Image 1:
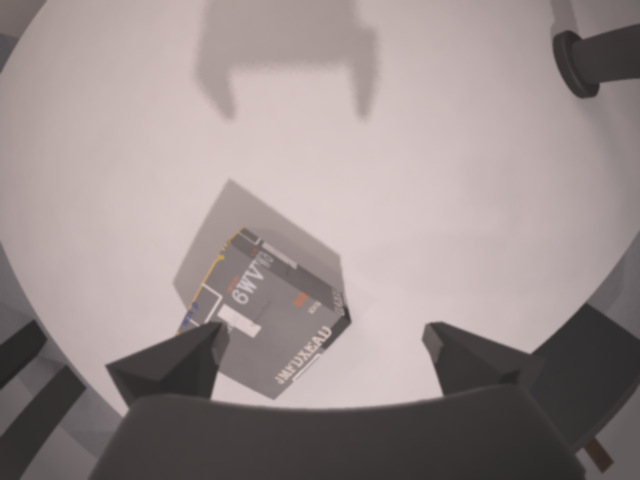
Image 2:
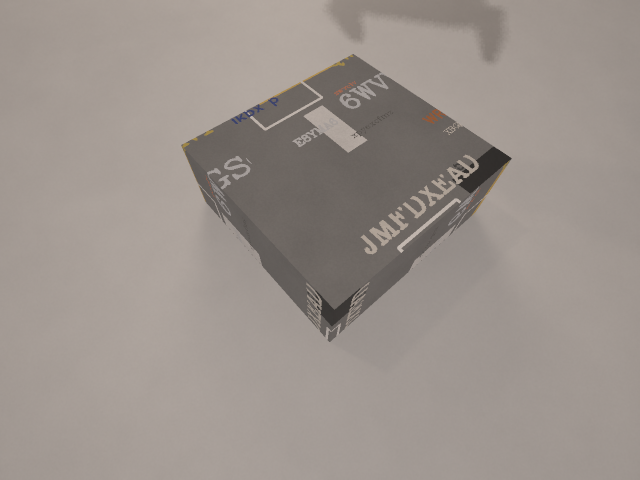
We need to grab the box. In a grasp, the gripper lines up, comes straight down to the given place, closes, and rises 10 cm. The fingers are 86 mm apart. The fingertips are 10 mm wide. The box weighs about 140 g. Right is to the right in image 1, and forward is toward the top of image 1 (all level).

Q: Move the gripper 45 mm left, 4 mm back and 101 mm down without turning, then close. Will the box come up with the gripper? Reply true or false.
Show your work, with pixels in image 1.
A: Open fingertips: (213, 261) and (318, 263)
Their height above the table: 17 mm
Way in: a finger hits the box at (200, 287).
Answer: false
